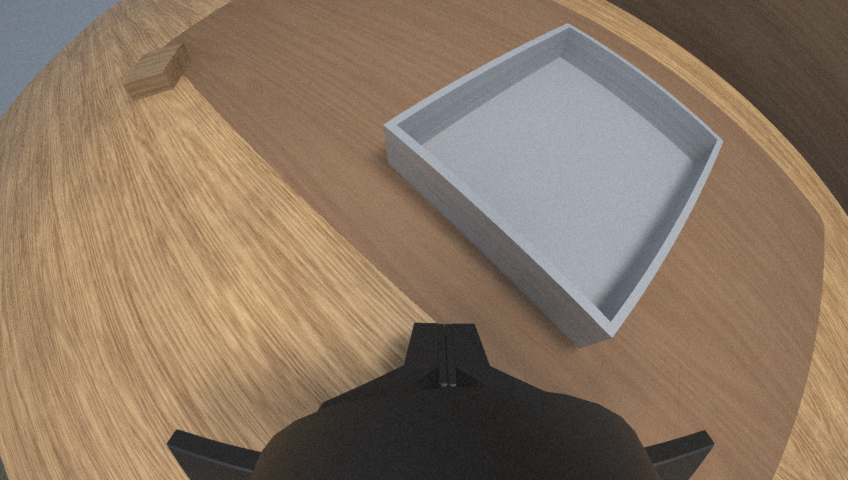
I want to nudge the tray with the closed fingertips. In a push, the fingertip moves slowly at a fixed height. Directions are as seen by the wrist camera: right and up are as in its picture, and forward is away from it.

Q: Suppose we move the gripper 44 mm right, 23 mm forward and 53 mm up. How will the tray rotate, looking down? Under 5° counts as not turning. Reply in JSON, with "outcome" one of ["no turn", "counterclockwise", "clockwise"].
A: {"outcome": "no turn"}
